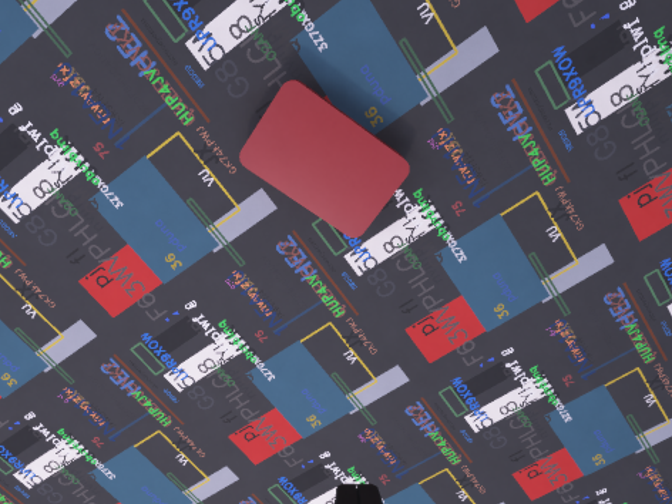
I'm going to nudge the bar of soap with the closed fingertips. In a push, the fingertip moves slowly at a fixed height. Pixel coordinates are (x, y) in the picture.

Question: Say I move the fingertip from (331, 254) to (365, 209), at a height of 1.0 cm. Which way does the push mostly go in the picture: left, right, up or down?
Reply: up

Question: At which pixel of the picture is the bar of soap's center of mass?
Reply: (324, 159)

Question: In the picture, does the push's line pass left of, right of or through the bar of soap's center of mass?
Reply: Right of it

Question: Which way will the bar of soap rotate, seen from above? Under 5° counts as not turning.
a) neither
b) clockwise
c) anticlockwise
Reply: c
